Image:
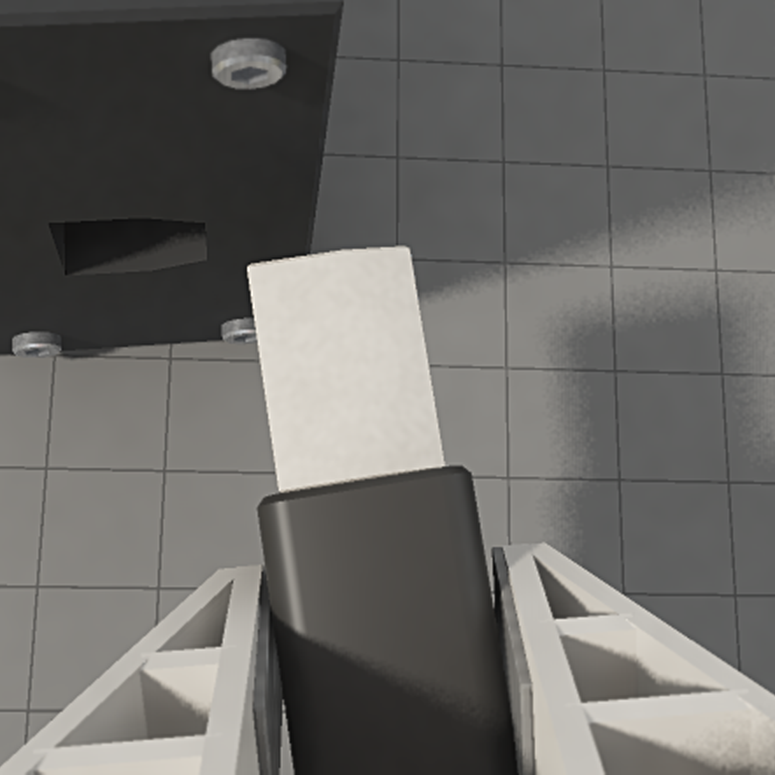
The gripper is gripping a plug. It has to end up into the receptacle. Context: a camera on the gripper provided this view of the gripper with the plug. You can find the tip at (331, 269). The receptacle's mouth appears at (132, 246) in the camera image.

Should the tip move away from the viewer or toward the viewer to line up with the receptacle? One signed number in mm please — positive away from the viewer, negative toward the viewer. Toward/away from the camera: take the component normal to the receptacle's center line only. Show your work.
Tip at (331, 269), receptacle at (132, 246)
Gap along the axis ≈ 7.5 mm
Pushed straight in, it lands at (322, 171)
Its miss has a component of 63.3 px toward the viewer
Scale that way ≈ 4.49 px/mm
Offset = 63.3 / 4.49 = 14.1 mm
Answer: 14.1
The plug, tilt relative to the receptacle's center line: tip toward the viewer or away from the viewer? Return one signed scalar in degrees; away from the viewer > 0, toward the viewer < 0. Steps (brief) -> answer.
If it were straight, the plug would be seen about 72° from end-on
It's seen about 78° from end-on
Its tail end leans 78 - 72 = 6° away from the viewer, so its tip points toward the viewer
Answer: -6
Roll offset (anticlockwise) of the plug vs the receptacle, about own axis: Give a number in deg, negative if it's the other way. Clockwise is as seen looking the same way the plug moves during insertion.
6
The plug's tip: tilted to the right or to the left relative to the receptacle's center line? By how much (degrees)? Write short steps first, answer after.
Tip at (331, 269)
30 mm back along its center line: (396, 698)
If it were straight, that would be at (368, 702)
The difference has a component of 32.1 px to the right
At about 14.96 px/mm, that's 32.1 / 14.96 = 2.1 mm
Its tail end leans asin(2.1 / 30) = 4° that way, so its tip points to the left
Answer: 4° left
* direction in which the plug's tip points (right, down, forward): [-0.16, -0.97, 0.19]
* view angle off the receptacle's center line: 71°
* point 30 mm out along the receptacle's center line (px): (150, 627)
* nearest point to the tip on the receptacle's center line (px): (136, 337)
